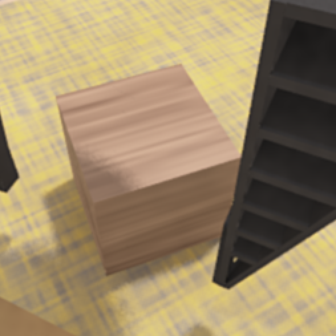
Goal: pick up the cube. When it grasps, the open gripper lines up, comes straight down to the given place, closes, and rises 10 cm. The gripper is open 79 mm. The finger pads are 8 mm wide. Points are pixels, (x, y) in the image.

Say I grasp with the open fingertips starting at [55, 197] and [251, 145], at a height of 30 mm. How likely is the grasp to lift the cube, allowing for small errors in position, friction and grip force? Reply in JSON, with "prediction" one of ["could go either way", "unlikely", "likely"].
{"prediction": "likely"}
